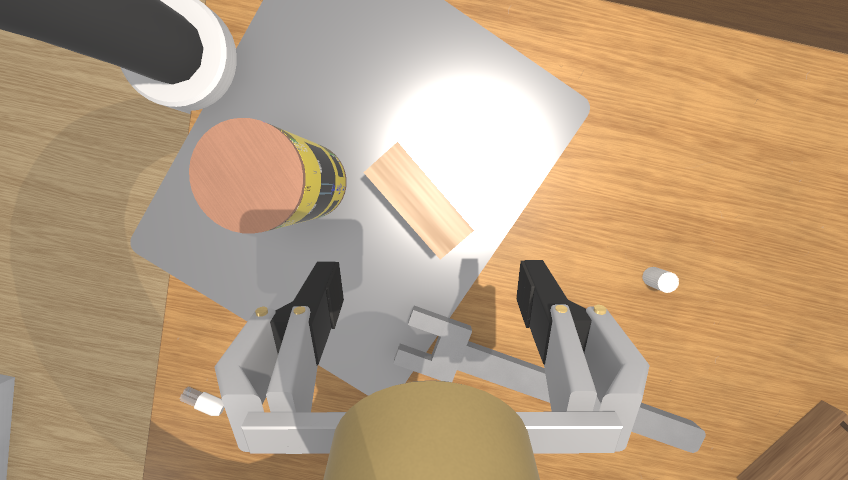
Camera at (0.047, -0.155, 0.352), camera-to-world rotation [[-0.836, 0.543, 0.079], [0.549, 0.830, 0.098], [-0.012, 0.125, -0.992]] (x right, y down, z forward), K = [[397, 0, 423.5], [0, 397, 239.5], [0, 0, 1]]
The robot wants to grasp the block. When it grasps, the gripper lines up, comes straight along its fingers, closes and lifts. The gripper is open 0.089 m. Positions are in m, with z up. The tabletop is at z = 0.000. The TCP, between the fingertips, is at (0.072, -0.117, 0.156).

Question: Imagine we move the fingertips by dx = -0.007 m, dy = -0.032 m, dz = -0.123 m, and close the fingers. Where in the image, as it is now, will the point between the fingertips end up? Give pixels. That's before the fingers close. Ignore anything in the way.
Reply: (414, 207)

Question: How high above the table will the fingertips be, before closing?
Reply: 0.034 m

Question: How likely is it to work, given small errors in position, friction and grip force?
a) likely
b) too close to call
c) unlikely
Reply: b

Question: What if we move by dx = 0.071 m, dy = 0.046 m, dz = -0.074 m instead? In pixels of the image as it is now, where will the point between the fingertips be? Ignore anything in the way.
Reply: (381, 363)

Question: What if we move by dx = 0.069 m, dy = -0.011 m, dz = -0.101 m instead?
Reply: (346, 286)

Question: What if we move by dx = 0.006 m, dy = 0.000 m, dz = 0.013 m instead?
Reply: (418, 294)

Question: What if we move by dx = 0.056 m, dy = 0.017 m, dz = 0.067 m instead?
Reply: (323, 447)
